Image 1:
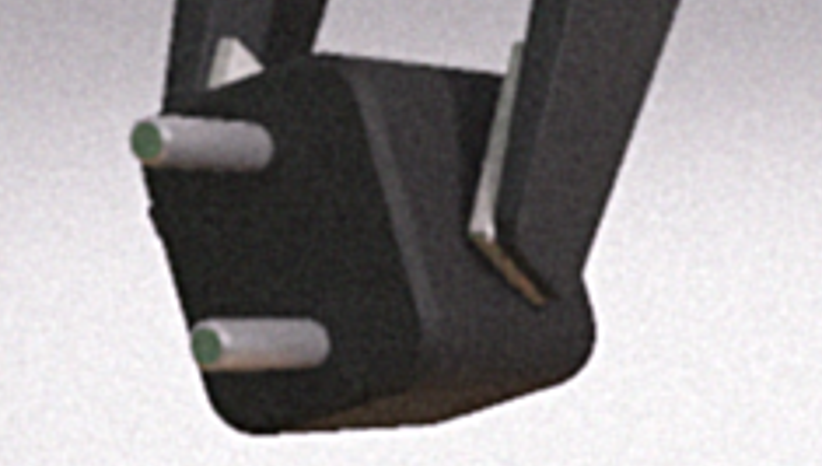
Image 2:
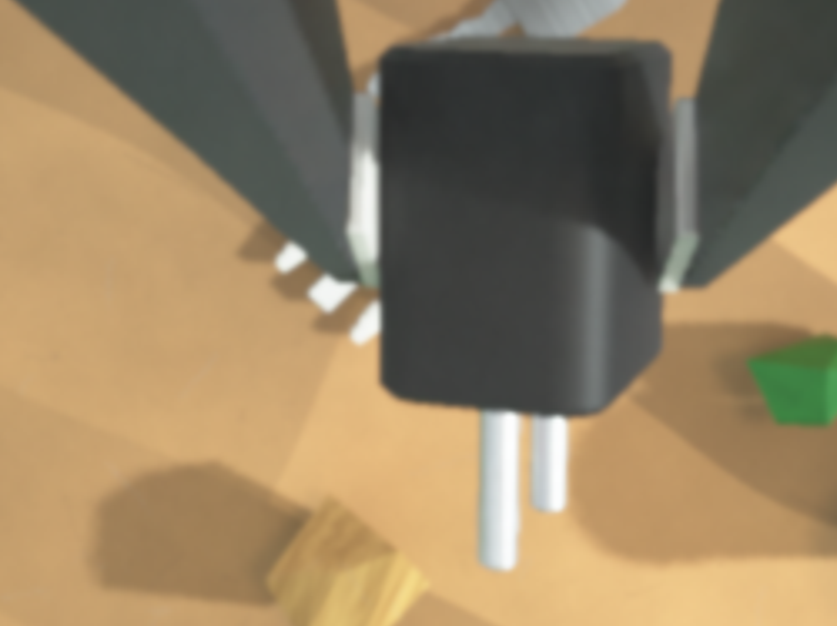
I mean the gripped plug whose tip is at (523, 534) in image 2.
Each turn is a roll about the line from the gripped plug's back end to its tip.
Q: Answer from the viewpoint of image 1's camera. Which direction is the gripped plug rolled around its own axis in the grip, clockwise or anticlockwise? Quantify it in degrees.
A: 18 degrees anticlockwise
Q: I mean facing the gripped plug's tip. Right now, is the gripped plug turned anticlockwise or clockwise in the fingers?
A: anticlockwise
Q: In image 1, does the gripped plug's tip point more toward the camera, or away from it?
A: toward
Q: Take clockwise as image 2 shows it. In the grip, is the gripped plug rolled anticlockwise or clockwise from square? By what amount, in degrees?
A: 18 degrees clockwise
